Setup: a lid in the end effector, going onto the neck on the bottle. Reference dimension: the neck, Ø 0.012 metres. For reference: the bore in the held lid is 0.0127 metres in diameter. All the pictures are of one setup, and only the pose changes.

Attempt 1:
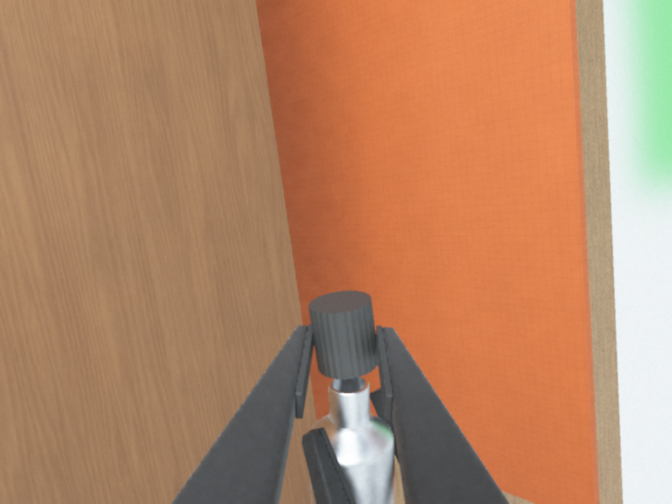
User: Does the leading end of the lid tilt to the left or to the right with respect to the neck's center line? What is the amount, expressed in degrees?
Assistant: 5 degrees right
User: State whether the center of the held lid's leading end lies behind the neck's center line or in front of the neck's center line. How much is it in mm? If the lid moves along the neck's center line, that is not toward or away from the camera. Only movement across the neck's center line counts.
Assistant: 0.1 mm behind
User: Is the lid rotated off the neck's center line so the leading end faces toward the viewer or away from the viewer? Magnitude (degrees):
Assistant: 1 degree toward
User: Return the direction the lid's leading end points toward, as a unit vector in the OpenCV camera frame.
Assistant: [0.13, 0.96, 0.24]

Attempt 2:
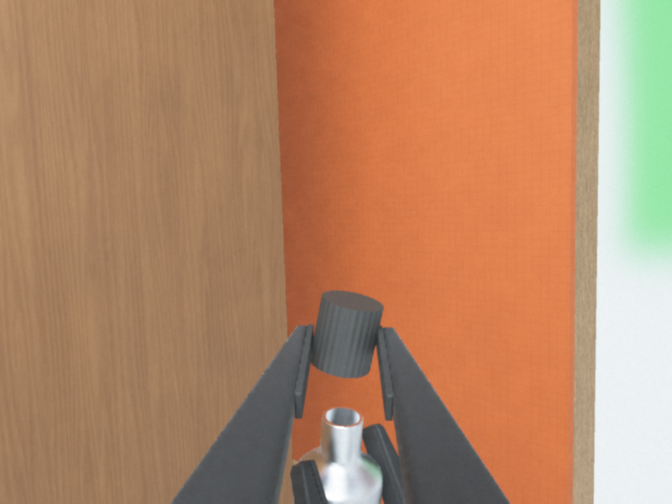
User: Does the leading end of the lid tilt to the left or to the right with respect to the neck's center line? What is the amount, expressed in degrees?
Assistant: 7 degrees left
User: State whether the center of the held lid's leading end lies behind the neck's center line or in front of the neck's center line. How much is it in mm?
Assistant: 2.2 mm behind
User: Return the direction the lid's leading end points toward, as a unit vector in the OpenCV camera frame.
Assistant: [-0.19, 0.96, 0.18]

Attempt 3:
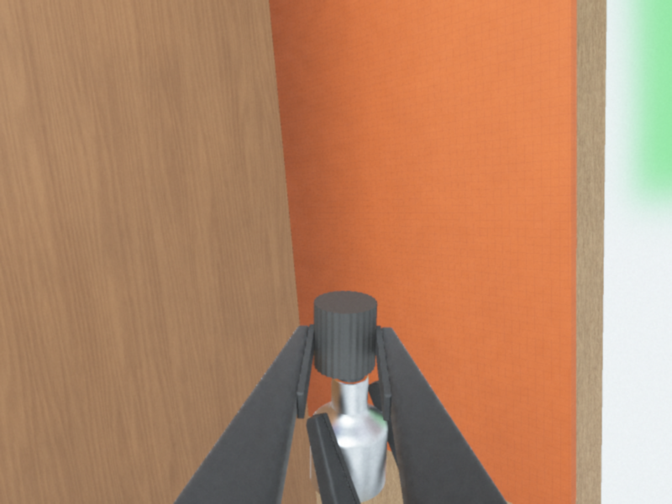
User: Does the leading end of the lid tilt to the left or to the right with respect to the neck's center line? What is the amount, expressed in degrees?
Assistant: 0 degrees
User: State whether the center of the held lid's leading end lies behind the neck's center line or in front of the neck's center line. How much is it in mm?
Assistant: 15.0 mm in front
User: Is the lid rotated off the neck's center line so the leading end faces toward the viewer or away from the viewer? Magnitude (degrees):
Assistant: 0 degrees
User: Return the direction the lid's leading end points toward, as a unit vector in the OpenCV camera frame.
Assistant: [-0.01, 0.96, 0.27]

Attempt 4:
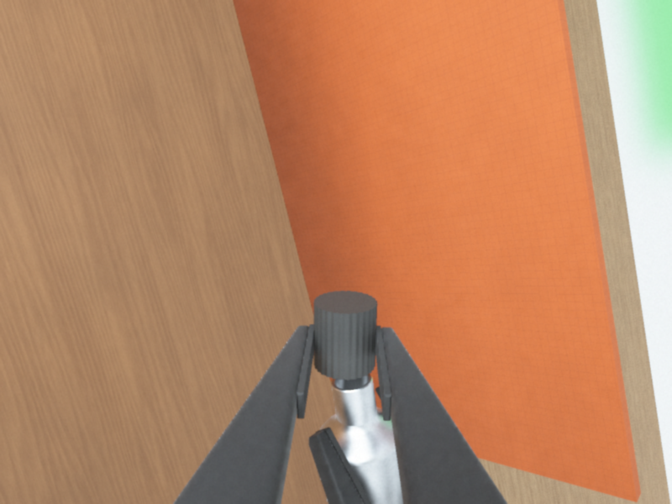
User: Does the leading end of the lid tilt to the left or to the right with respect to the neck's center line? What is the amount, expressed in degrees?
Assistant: 9 degrees left
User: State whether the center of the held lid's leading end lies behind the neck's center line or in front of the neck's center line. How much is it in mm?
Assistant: 2.5 mm behind
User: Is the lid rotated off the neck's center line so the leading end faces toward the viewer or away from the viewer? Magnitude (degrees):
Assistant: 1 degree away
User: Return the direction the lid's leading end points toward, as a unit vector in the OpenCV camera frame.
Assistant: [-0.01, 0.96, 0.27]

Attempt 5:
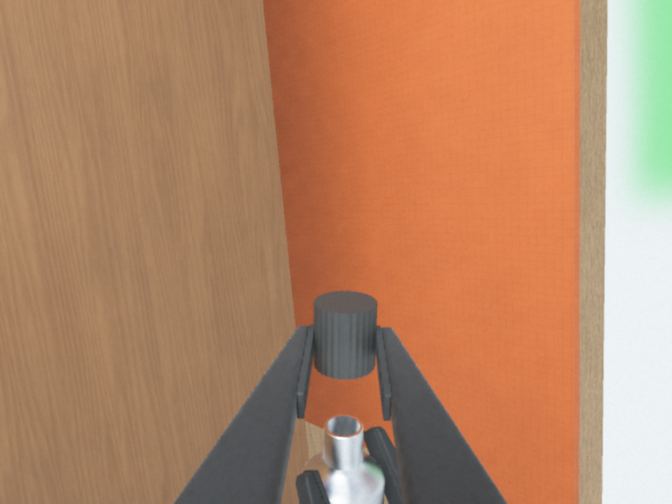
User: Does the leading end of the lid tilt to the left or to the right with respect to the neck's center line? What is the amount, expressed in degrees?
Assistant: 0 degrees
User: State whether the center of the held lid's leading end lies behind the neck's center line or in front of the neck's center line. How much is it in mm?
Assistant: 0.0 mm
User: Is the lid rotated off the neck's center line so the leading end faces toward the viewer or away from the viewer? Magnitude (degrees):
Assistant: 0 degrees
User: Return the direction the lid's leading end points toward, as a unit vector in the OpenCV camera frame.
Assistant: [-0.01, 0.96, 0.27]
